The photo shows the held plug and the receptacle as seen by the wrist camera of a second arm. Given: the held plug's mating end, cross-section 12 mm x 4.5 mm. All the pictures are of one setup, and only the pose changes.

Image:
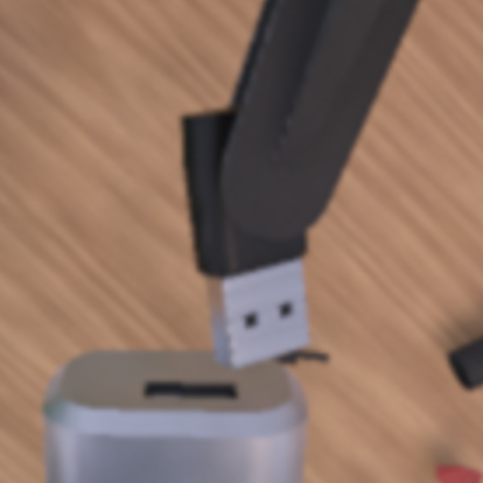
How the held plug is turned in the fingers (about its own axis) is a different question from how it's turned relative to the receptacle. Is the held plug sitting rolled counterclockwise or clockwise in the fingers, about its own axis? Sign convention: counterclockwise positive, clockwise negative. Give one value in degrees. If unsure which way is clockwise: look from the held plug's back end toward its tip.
30
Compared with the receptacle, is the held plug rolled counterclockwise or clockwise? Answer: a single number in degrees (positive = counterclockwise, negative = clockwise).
29

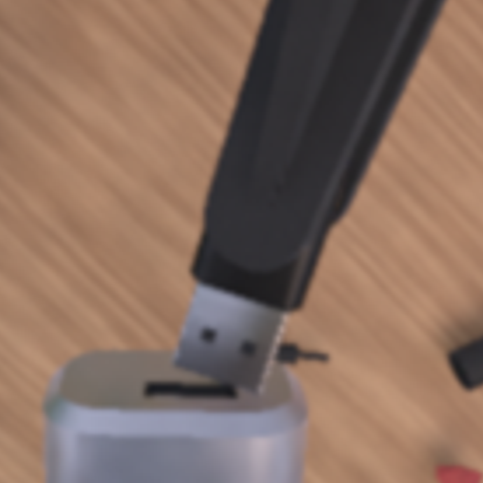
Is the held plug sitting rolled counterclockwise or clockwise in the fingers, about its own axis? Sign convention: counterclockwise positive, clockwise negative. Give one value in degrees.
16
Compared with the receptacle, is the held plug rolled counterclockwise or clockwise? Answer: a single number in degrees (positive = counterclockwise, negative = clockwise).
-9
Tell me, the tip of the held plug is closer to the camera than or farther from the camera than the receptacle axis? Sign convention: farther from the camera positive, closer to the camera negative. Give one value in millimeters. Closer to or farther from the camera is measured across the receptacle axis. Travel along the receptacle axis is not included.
0

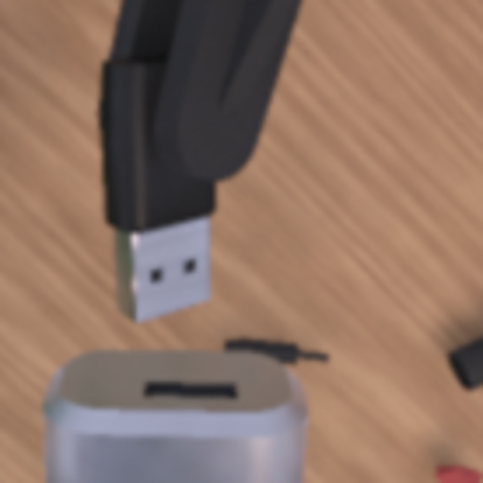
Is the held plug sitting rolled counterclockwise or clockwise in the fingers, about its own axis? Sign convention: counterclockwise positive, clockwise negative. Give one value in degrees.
0
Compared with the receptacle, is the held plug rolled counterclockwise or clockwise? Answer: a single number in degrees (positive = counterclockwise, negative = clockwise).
38
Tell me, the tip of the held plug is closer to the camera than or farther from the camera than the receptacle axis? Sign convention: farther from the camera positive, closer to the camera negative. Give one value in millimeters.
1

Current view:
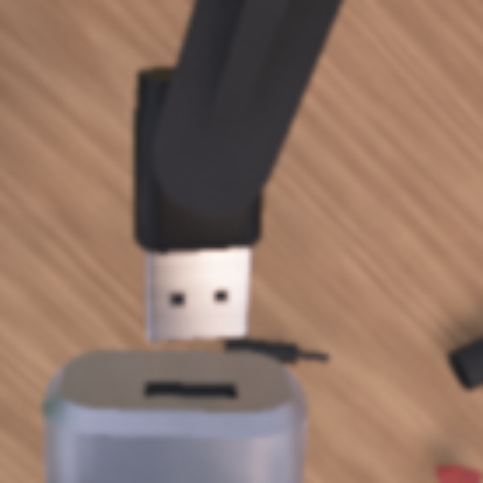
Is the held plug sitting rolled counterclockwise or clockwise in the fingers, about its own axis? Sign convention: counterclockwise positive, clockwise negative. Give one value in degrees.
17
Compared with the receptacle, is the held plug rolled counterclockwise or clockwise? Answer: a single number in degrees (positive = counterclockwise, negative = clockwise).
10
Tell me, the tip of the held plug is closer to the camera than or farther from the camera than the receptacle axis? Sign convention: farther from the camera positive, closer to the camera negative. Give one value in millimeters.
-5

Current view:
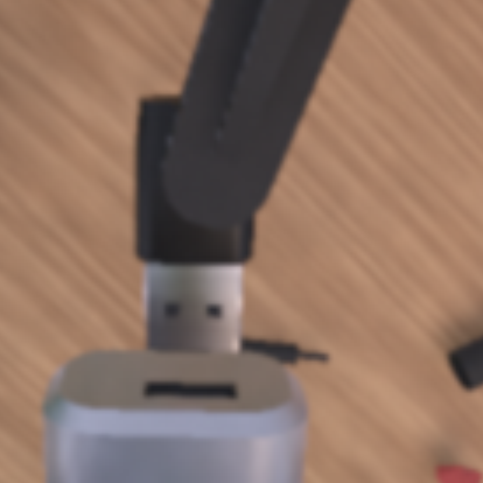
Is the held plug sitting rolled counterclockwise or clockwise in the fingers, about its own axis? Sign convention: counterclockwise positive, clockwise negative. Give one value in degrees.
0
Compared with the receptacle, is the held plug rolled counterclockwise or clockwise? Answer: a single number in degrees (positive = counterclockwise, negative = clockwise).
0
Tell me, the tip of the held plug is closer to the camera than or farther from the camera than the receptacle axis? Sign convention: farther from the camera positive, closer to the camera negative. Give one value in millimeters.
0

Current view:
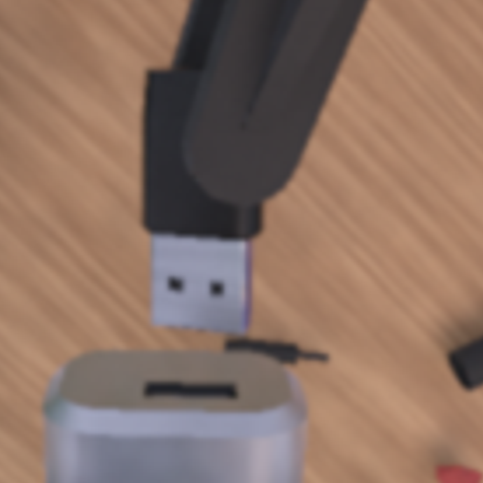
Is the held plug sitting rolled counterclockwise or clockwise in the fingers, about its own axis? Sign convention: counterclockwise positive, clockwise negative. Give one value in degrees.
-30
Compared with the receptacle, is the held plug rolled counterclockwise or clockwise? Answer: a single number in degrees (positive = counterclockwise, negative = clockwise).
-18
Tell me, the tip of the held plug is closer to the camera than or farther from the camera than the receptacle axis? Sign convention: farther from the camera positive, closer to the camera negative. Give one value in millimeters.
-2
